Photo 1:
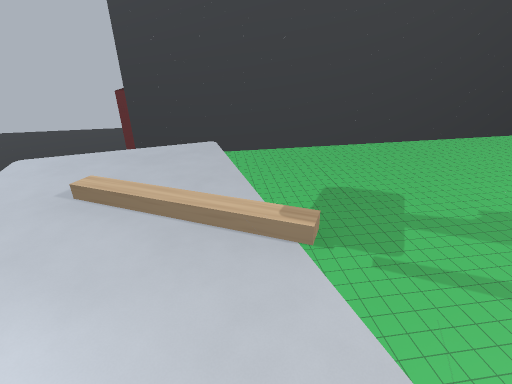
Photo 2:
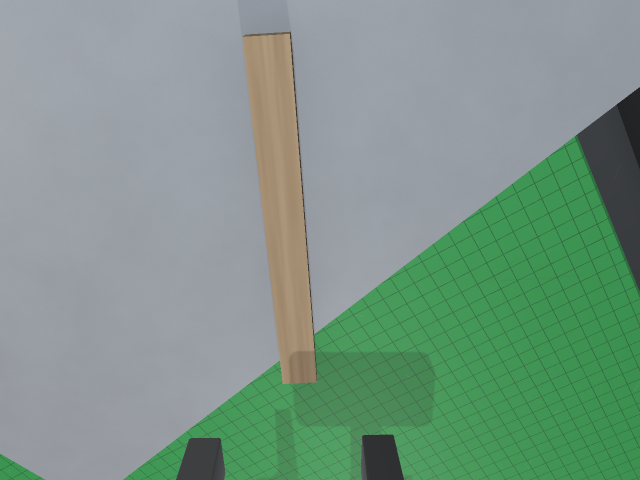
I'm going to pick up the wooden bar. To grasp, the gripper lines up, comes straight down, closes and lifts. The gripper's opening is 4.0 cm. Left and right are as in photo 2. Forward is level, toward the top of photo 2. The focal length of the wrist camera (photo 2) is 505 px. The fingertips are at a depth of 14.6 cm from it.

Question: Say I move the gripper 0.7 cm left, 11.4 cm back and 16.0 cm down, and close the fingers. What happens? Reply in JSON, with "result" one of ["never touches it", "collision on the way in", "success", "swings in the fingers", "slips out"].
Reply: {"result": "success"}
